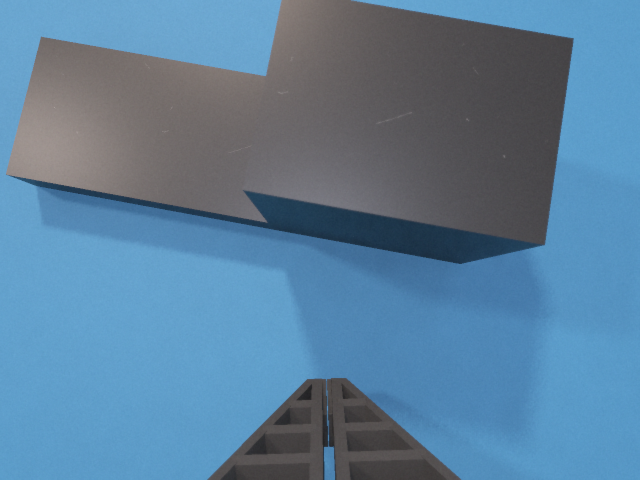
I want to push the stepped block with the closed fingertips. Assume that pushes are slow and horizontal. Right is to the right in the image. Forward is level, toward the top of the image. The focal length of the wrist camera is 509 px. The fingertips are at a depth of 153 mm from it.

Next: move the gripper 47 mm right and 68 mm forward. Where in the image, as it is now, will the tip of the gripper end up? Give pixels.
(478, 171)

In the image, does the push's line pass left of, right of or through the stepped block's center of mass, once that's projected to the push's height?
Right of it

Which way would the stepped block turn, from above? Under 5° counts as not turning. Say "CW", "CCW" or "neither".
CCW

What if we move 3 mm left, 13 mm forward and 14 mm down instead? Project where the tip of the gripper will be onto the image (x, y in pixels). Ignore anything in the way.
(318, 346)
